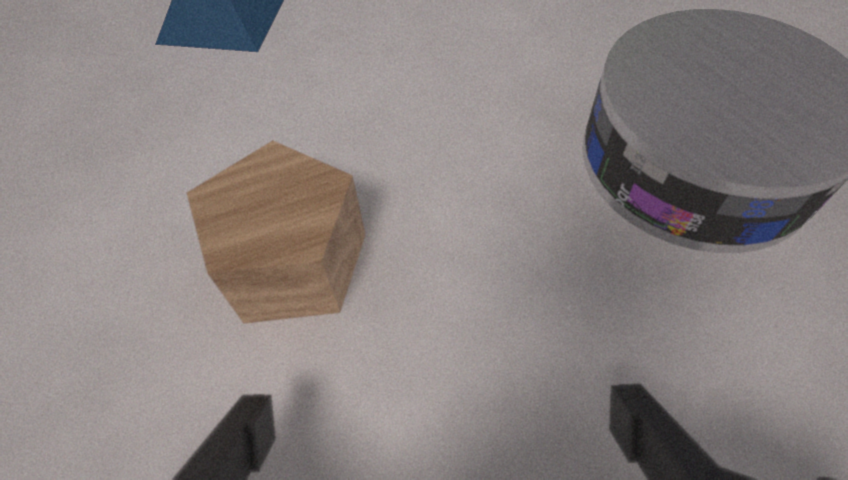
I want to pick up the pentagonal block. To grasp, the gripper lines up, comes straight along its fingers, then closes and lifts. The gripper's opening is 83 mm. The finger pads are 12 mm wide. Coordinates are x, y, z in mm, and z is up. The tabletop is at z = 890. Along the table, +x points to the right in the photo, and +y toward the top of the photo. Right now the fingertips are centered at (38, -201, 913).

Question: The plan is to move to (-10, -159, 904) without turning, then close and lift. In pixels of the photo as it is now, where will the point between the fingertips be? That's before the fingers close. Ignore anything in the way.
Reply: (281, 284)

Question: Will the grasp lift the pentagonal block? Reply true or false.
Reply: true

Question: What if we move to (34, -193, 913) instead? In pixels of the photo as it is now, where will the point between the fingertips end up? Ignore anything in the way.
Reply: (422, 382)

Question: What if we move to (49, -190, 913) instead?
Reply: (480, 368)
